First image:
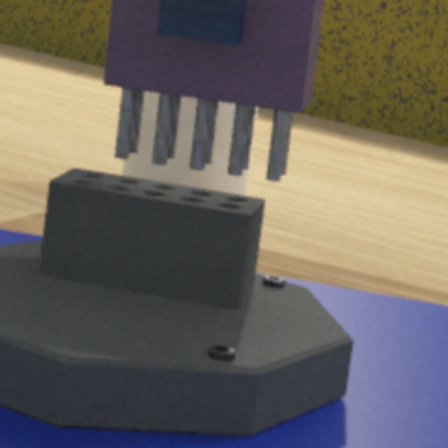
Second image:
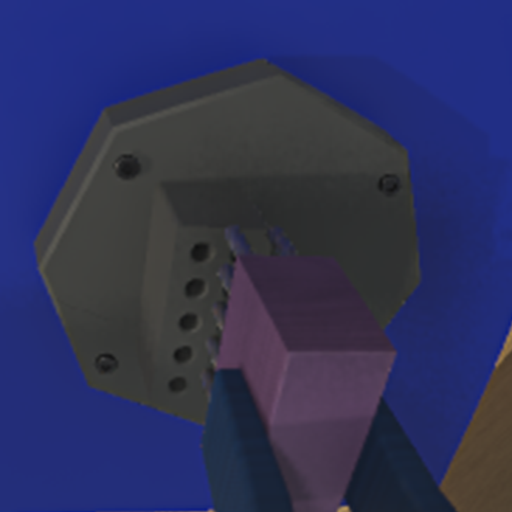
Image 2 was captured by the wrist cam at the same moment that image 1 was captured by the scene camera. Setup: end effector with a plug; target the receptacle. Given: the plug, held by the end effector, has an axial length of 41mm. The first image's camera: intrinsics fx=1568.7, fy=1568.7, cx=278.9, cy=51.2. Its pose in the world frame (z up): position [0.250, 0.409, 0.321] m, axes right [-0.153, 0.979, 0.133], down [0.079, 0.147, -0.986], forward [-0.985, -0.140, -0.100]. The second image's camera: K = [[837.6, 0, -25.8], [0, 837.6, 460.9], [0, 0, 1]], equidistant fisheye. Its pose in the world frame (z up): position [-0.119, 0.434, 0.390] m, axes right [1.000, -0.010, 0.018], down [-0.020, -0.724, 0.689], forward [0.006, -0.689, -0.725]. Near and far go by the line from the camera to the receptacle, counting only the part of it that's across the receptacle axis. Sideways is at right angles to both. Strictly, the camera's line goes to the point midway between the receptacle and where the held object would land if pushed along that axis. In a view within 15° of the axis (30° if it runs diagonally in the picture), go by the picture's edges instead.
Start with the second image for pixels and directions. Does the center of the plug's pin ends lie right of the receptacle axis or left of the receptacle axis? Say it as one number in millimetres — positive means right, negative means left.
6.8
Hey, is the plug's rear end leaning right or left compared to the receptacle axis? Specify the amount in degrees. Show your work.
Leading end at [239, 307]
30 mm back along its center line: [289, 412]
If it were straight, that would be at [287, 410]
The difference has a component of 1.0 px right
At about 6.08 px/mm, that's 1.0 / 6.08 = 0.2 mm
Its rear end leans asin(0.2 / 30) = 0° that way
=> 0 deg
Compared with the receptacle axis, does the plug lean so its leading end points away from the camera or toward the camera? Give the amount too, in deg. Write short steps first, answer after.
Leading end at [239, 307]
30 mm back along its center line: [289, 412]
If it were straight, that would be at [287, 410]
The difference has a component of 2.1 px away from the camera
At about 4.4 px/mm, that's 2.1 / 4.4 = 0.5 mm
Its rear end leans asin(0.5 / 30) = 1° that way, so its leading end points toward the camera
=> toward, 1 deg
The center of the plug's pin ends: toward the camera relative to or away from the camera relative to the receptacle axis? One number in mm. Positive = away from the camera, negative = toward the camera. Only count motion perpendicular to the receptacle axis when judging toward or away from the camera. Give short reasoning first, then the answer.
The second image: leading end at [239, 307], receptacle at [209, 323]
The first image: leading end at [200, 165], receptacle at [159, 190]
Let g be the gap along the axis, d the offset away from the second image's camera, and s the offset to the right in the second image
s ≈ 6.8 mm
In the second image it looks -0.6 mm out along the axis: 0.61 g + 0.79 d - 0.03 s = -0.6
In the first image it looks 6.1 mm out along the axis: 0.98 g - 0.06 d - 0.19 s = 6.1
Solving: g = 7.2 mm, d = -6.0 mm
=> -6.0
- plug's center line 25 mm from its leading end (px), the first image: [214, 47]
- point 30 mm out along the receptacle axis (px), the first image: [177, 50]
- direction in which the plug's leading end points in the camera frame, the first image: [-0.12, 0.99, 0.11]
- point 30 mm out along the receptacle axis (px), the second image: [248, 422]
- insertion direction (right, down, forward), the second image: [-0.02, -0.69, 0.72]
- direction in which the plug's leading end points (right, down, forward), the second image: [-0.03, -0.70, 0.72]
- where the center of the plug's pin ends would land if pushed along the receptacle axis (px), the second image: [230, 287]
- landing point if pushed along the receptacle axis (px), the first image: [196, 199]
